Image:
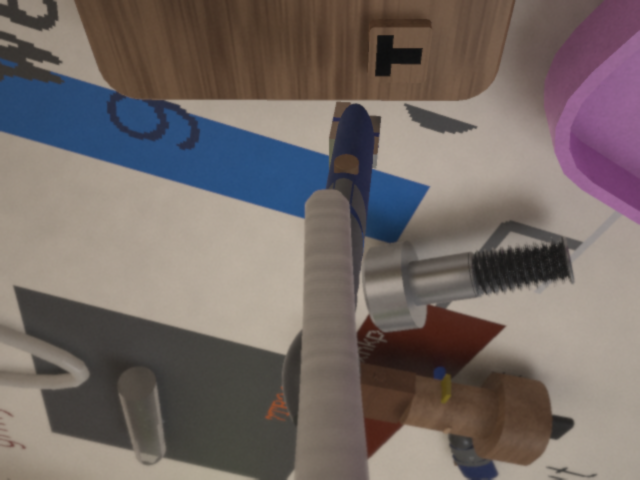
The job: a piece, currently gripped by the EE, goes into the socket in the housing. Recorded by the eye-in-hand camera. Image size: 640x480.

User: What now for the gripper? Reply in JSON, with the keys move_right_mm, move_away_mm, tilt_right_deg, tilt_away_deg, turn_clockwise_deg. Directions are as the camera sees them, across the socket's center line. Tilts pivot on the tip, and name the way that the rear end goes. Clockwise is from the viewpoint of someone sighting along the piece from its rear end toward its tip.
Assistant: {"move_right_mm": 7.2, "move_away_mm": -4.7, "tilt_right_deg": 5, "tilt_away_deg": 2, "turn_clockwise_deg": 0}
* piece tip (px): [358, 121]
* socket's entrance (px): [398, 56]
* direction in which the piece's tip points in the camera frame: [0.13, -0.72, 0.68]
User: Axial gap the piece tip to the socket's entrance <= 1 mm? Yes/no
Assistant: no
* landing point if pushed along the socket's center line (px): [358, 84]
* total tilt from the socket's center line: 6°
